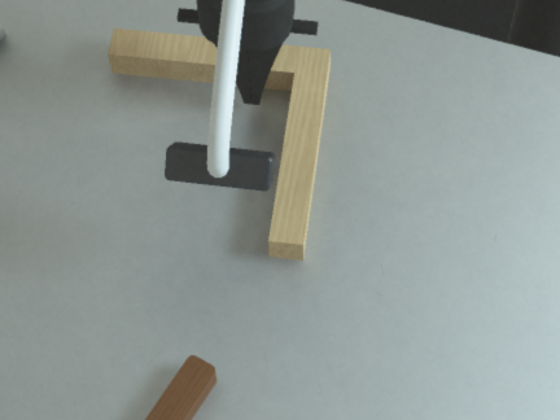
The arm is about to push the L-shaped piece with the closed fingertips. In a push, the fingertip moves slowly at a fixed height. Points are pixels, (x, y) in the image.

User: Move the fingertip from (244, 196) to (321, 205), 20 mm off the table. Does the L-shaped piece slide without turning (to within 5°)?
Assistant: No.
